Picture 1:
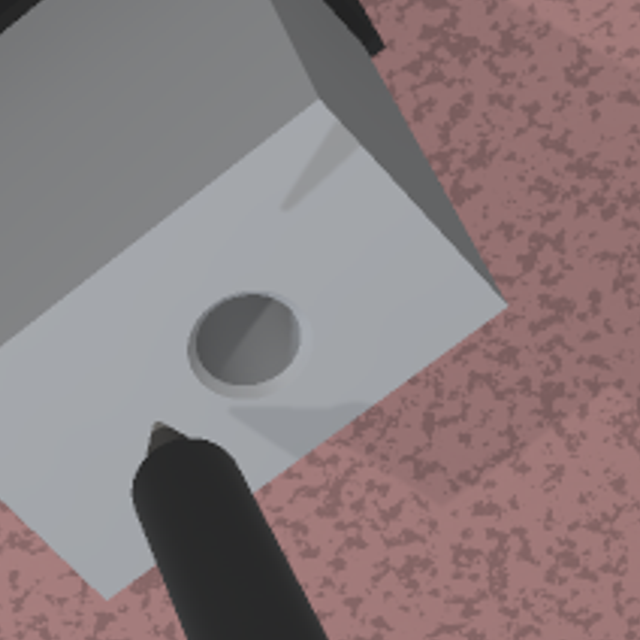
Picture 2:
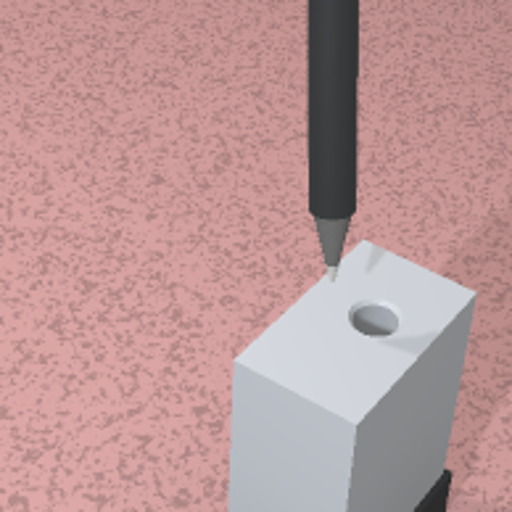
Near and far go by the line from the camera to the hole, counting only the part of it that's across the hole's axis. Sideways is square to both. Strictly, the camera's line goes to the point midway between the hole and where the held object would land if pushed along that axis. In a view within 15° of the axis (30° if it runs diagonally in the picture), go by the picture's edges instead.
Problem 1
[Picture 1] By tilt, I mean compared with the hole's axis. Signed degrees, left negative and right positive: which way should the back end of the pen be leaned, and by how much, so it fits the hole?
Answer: -3°
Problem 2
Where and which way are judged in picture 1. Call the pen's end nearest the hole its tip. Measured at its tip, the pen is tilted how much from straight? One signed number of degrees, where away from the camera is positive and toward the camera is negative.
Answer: +12°
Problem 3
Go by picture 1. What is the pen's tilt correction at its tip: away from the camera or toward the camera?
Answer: The tip needs 12° toward the camera.
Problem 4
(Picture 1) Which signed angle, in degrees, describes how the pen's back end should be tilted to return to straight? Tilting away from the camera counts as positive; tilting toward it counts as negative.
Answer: +12°
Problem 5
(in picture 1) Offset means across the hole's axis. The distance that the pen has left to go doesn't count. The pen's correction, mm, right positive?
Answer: 8.6 mm
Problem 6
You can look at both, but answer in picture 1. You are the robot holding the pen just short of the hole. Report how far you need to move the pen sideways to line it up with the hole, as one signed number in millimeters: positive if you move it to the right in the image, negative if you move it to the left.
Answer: +8.6 mm
